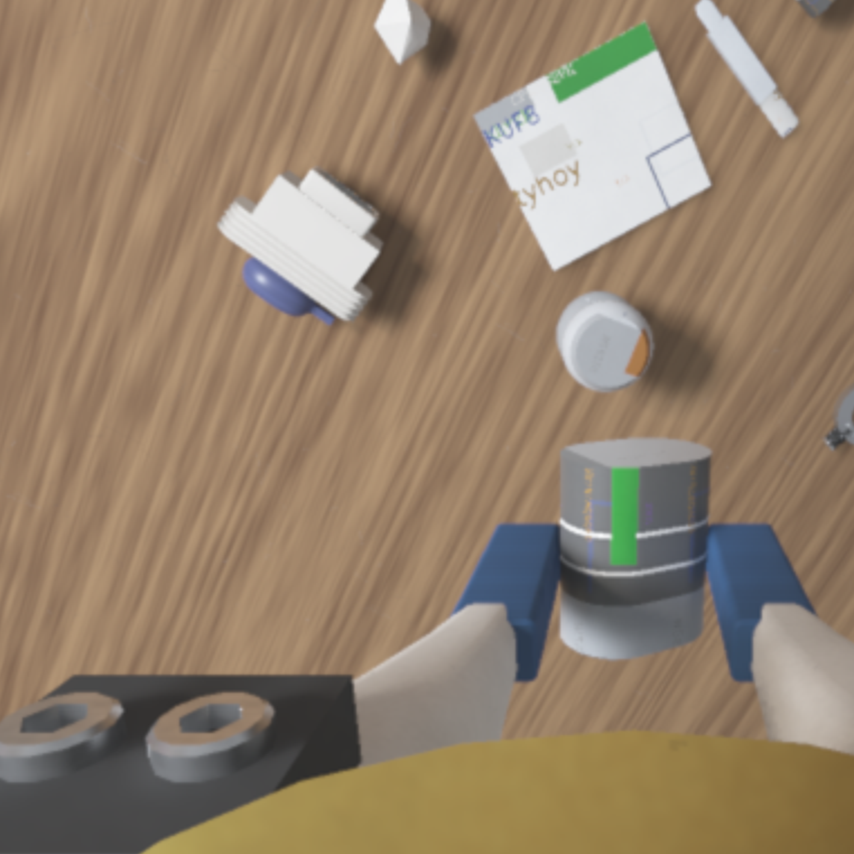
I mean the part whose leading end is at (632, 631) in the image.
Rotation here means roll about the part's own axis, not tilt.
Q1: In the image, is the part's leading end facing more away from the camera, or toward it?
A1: Away

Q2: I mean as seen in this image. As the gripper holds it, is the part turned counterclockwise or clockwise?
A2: Counterclockwise
